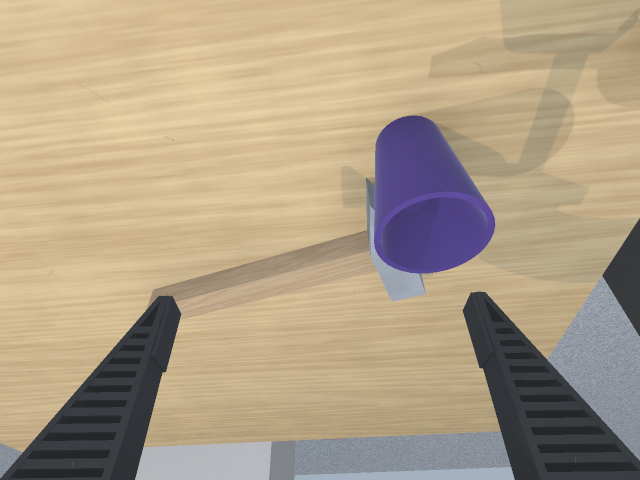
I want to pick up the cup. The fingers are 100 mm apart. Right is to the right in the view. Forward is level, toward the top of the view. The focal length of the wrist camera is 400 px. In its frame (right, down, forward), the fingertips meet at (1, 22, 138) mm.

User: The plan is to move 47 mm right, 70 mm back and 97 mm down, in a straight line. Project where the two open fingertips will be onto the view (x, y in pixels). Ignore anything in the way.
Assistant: (315, 238) and (471, 236)

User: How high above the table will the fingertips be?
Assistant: 52 mm

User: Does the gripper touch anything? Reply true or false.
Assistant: true

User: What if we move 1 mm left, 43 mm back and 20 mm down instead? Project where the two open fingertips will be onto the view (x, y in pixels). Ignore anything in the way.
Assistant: (209, 320) and (427, 317)

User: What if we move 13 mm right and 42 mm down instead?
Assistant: (232, 219) and (472, 216)

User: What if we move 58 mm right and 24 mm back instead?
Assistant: (341, 338) and (596, 335)

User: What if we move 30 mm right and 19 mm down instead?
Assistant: (268, 262) and (532, 258)

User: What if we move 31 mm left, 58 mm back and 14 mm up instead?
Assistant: (132, 407) and (365, 404)

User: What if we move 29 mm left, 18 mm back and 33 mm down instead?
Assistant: (139, 264) and (369, 261)
